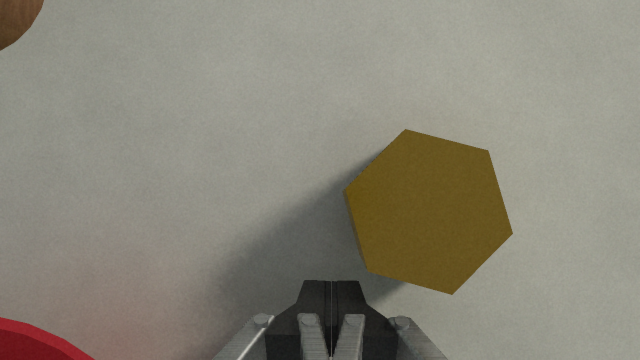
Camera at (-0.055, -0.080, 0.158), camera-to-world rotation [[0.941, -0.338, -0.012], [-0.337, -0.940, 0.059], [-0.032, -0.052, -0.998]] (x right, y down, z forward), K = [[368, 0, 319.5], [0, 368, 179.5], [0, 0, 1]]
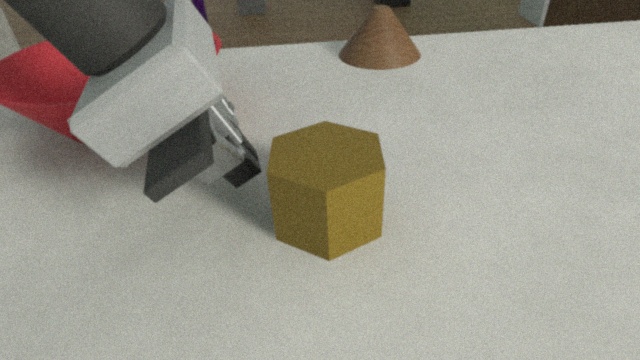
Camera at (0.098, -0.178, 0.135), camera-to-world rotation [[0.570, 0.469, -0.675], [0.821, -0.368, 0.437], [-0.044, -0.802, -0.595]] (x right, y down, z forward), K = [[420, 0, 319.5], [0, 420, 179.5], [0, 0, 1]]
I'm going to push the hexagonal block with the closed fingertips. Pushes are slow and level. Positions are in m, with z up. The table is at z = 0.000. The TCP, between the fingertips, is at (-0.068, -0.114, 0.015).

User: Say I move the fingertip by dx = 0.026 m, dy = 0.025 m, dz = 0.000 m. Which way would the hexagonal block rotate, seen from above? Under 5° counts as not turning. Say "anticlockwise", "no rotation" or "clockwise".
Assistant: clockwise

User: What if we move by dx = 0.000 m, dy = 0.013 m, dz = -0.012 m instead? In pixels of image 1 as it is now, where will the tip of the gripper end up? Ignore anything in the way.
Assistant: (320, 257)

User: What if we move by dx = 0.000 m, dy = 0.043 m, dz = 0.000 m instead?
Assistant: (293, 189)

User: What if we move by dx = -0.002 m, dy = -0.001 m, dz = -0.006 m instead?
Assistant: (327, 295)

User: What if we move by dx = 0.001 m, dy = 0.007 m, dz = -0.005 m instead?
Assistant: (326, 274)

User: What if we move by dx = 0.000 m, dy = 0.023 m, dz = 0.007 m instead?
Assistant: (309, 240)

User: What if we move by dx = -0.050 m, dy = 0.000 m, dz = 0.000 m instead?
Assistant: (208, 339)
